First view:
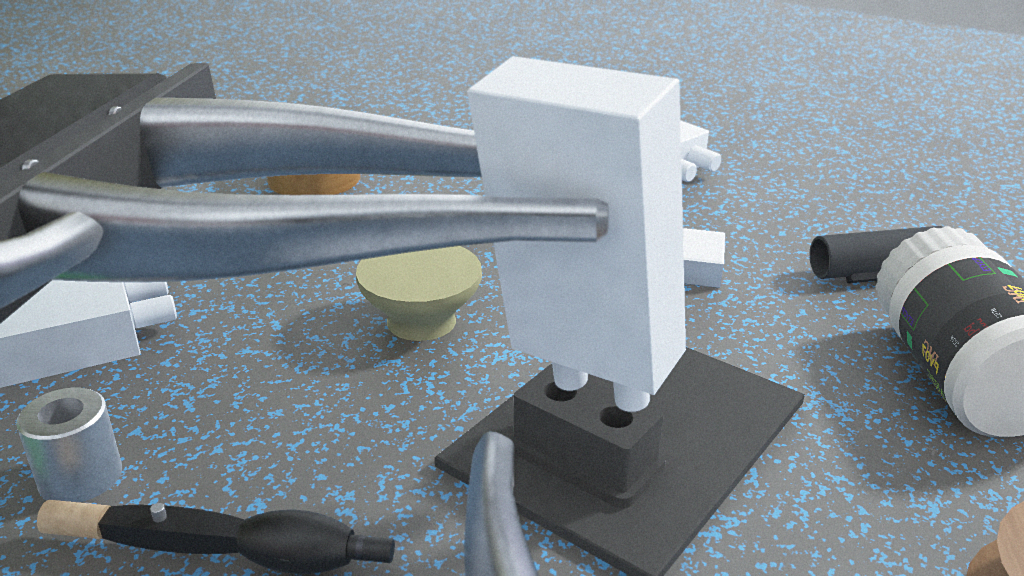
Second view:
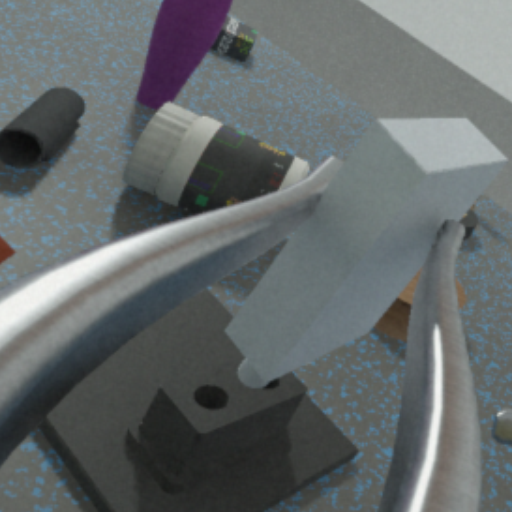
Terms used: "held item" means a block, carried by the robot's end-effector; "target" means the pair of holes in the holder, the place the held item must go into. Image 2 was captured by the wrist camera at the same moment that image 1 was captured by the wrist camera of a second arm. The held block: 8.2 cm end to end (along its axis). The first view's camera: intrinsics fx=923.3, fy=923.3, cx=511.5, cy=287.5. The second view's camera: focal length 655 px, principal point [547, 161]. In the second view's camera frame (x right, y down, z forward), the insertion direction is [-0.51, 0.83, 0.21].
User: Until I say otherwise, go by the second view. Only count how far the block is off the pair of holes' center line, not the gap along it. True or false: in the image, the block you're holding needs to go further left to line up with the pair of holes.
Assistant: True
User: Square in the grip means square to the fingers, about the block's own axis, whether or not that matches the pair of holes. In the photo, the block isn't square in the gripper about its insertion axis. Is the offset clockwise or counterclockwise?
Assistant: Clockwise
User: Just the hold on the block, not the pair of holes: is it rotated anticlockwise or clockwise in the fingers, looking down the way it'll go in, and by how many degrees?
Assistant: Clockwise, 25.2°
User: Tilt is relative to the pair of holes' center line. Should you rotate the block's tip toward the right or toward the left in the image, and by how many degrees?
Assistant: Toward the right, 6.4°
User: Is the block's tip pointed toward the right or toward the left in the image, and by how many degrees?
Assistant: Toward the left, 6.4°
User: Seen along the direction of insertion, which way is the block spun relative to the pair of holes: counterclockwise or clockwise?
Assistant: It's spun counterclockwise.
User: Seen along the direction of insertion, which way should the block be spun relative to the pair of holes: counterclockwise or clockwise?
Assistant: It should be spun clockwise.
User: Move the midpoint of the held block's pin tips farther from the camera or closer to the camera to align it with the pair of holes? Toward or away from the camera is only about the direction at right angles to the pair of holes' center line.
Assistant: closer
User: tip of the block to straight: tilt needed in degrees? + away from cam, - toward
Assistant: -7.9°
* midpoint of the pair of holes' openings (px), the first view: [587, 403]
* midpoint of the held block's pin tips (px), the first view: [601, 390]
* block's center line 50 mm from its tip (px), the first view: [584, 221]
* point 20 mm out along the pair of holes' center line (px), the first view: [592, 339]
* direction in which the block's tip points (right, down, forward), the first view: [0.13, 0.79, 0.60]
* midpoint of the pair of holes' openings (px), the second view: [239, 387]
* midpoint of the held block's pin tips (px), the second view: [277, 364]
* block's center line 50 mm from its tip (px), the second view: [376, 236]
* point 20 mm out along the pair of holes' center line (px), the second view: [271, 328]
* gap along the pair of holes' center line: 0.88 cm
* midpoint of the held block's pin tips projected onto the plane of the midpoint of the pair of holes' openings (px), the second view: [263, 389]
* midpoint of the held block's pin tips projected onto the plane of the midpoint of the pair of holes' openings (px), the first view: [599, 418]
